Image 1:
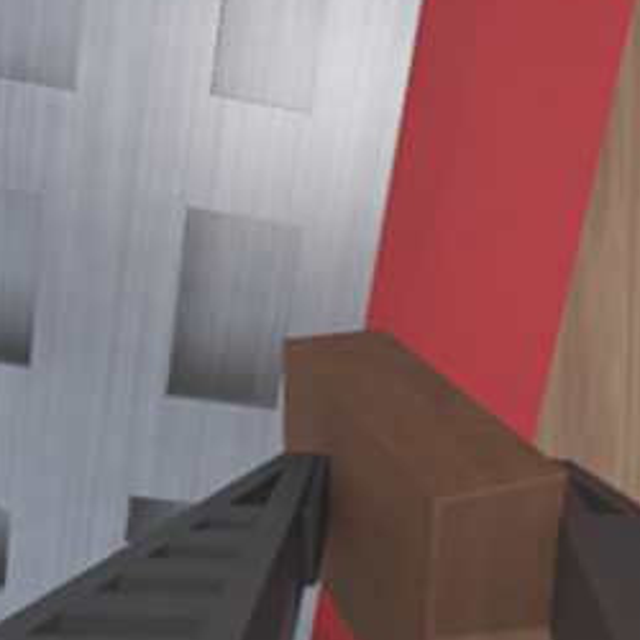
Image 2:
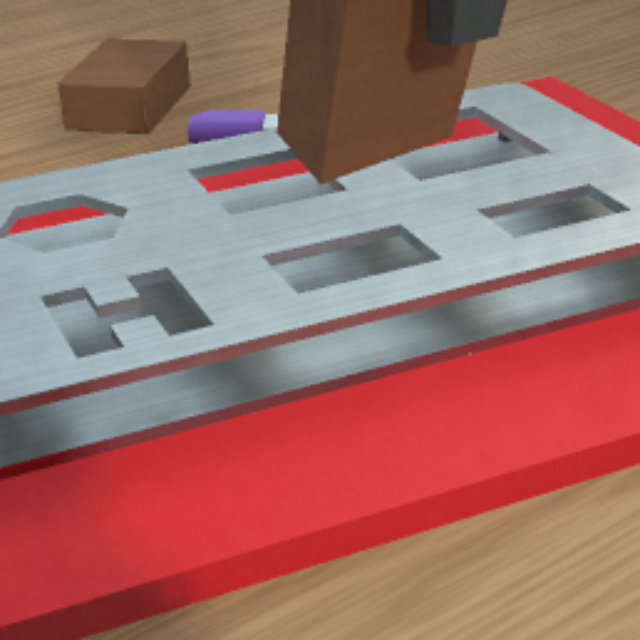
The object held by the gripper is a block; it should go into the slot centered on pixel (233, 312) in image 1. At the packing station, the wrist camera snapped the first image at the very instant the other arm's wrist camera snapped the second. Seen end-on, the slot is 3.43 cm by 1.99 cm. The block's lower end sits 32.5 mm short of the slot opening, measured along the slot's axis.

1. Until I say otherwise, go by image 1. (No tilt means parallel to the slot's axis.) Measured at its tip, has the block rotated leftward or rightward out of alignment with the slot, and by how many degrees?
Leftward, 20°
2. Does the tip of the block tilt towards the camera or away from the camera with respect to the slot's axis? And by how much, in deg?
1 degree towards
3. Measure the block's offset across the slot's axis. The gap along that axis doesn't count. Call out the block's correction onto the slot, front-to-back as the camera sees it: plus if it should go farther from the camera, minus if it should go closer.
-6.3 mm
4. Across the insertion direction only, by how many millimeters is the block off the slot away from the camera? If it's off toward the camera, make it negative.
+6.3 mm
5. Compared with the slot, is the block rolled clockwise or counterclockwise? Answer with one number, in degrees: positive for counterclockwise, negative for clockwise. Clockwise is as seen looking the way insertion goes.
+9
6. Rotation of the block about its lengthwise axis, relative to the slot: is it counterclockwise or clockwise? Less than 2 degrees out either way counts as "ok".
Counterclockwise
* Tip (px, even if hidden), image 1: (332, 427)
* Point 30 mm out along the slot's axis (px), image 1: (215, 365)
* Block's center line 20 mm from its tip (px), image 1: (387, 490)
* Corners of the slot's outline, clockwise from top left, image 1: (187, 206), (304, 225), (276, 410), (164, 395)
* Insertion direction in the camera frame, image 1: [-0.12, -0.28, 0.95]
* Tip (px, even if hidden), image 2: (364, 136)
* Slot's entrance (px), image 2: (351, 257)
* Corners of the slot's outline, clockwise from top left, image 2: (261, 255), (400, 224), (443, 258), (297, 293)
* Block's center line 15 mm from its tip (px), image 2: (378, 64)
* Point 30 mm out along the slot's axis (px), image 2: (351, 115)
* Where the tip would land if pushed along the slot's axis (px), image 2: (363, 298)
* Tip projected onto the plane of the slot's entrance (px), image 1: (329, 359)
